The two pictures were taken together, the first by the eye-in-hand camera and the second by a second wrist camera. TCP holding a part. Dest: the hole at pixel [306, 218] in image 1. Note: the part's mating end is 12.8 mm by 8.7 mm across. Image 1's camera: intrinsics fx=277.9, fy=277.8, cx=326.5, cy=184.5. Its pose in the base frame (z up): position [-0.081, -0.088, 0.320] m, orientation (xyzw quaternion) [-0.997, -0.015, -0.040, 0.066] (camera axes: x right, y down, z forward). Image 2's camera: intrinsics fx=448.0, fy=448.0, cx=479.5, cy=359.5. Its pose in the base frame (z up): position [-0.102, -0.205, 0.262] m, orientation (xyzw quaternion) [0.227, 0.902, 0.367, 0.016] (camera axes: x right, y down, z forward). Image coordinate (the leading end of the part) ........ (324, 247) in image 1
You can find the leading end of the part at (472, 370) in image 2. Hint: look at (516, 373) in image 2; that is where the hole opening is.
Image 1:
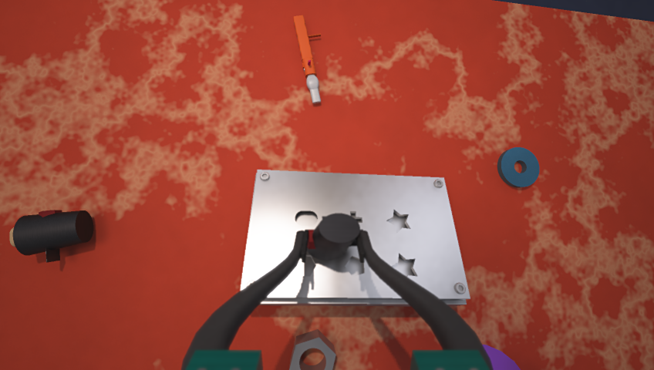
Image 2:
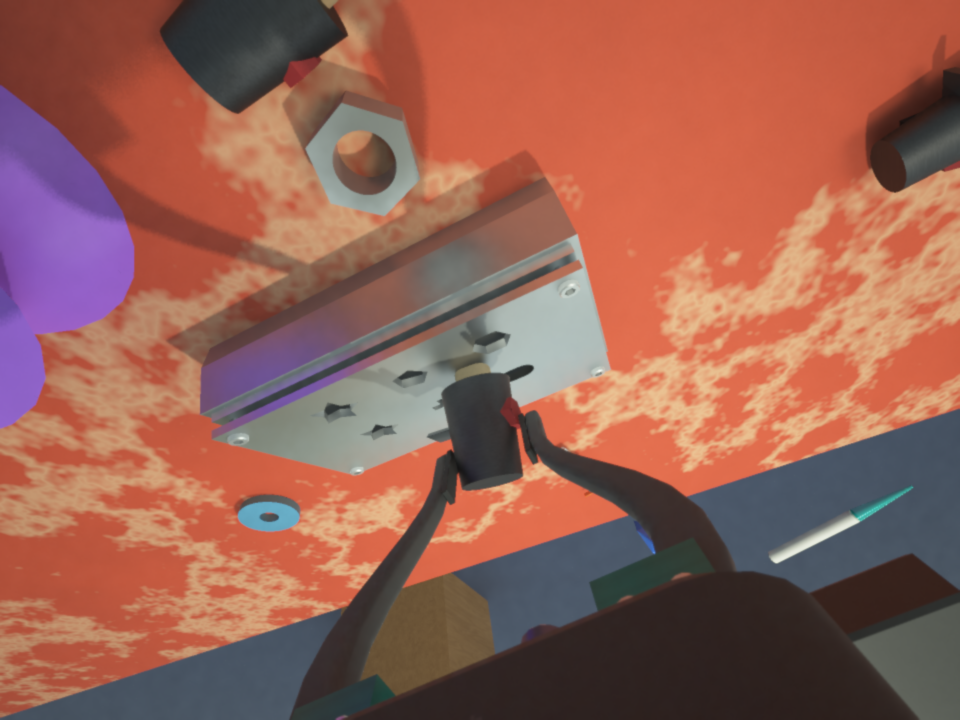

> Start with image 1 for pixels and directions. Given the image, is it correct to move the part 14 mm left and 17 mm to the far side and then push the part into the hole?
Not yet. Tilt the part's back end 6.2° left, pivoting on its tip. Turn it 4.7° clockwise, as seen from its back end. Then make that move, and guide it straight in.
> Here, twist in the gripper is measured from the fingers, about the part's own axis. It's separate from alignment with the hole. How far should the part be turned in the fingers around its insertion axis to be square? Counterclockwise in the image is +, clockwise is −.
-4.7°
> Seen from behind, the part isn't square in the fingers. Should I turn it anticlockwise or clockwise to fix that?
clockwise
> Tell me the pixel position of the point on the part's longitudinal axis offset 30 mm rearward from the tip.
(335, 232)
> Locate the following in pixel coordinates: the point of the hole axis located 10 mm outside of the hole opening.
(306, 212)
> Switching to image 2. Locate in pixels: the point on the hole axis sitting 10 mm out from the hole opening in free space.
(524, 397)
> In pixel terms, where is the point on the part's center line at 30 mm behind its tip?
(487, 455)
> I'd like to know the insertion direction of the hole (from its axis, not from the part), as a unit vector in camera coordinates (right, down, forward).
[-0.27, -0.84, 0.47]
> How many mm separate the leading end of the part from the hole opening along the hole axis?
1 mm
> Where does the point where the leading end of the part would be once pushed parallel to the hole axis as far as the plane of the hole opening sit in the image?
(471, 368)
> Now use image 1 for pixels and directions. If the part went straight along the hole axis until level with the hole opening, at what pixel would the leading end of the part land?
(324, 247)
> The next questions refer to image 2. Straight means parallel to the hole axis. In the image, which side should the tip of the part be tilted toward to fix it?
Left
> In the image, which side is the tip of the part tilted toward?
Right
